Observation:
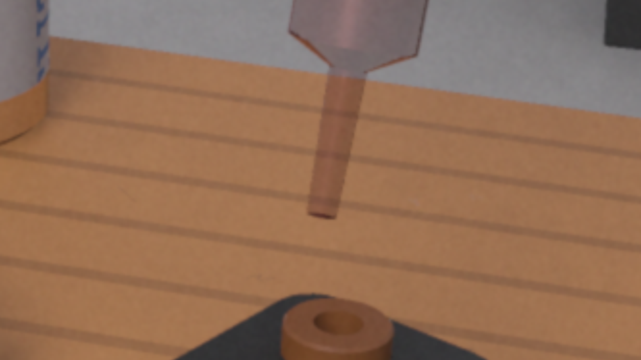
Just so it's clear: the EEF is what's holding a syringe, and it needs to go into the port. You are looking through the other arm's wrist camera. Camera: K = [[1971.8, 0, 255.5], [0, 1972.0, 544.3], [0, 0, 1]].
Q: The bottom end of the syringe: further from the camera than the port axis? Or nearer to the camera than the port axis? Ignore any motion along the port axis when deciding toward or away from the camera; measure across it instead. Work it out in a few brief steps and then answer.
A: Tip at [321, 215], port at [338, 322]
Gap along the axis ≈ 4.0 mm
Pushed straight in, it lands at [318, 245]
Its miss has a component of 75.5 px further from the camera
Scale that way ≈ 3.77 px/mm
Offset = 75.5 / 3.77 = 20.0 mm
=> further
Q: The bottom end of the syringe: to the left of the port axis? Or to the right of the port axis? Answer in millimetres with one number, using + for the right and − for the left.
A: -3.2
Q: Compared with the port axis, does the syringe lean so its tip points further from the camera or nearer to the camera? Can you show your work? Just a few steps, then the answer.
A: If it were straight, the syringe would be seen about 65° from end-on
It's seen about 81° from end-on
Its top leans 81 - 65 = 16° further from the camera, so its tip points nearer to the camera
=> nearer
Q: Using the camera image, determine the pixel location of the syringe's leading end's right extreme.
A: [336, 218]
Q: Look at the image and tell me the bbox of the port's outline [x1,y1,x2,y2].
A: [313, 310, 363, 334]
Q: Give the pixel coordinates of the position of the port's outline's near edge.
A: [337, 334]
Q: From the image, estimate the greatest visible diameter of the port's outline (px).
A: 51
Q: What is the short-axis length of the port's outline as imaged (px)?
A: 24
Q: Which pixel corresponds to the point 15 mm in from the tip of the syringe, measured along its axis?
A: [343, 94]
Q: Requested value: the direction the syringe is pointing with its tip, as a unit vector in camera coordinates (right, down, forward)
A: [-0.17, 0.93, 0.33]
